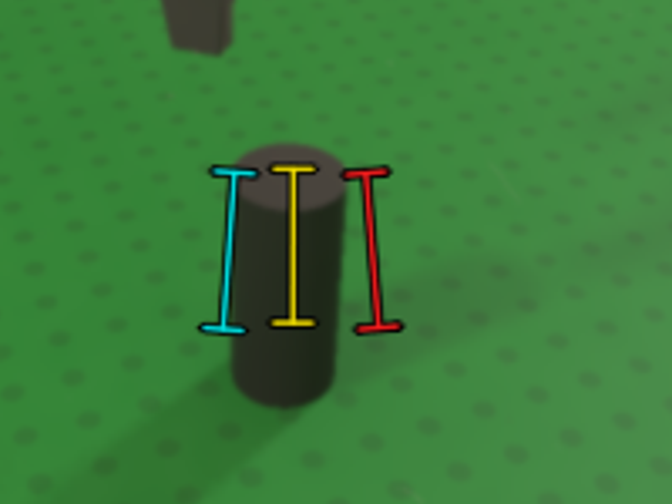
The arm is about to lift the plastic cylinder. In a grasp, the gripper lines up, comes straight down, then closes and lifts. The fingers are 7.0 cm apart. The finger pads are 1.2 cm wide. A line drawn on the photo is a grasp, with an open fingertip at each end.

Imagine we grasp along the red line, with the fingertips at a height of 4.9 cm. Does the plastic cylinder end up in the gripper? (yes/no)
no
